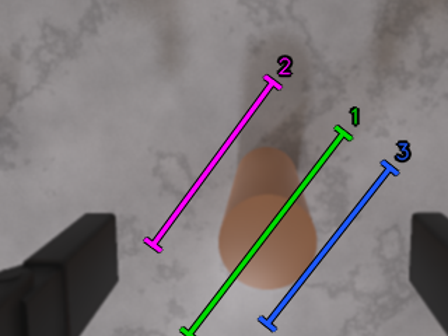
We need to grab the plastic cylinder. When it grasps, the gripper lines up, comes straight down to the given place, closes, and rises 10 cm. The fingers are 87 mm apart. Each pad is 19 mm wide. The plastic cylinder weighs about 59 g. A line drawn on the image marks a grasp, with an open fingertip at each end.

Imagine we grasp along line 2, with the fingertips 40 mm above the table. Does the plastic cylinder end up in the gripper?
No
